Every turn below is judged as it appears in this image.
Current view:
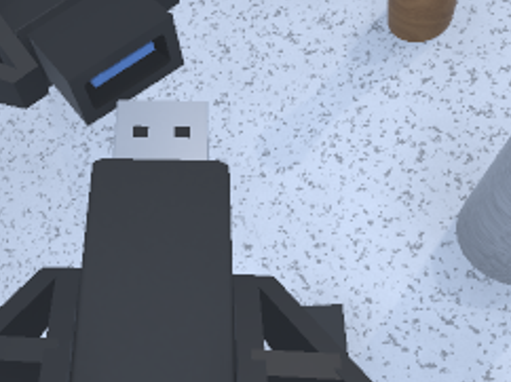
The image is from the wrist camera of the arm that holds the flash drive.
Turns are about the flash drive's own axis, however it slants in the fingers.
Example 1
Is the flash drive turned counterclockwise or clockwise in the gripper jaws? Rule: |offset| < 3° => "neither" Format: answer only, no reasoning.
neither
